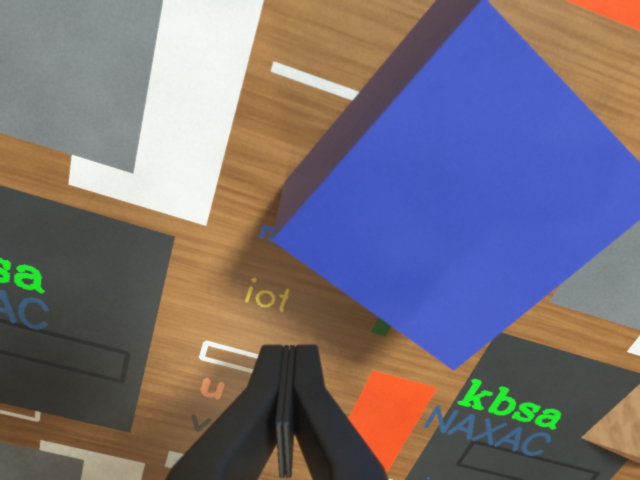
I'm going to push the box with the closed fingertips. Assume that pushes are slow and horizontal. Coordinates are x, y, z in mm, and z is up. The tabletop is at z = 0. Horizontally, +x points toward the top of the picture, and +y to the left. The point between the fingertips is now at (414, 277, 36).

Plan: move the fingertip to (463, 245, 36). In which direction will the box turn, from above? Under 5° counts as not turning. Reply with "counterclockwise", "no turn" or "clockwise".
clockwise

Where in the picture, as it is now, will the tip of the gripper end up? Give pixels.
(416, 217)

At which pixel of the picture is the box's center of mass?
(445, 187)

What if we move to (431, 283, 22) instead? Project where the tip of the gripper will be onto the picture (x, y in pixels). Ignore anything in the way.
(273, 297)
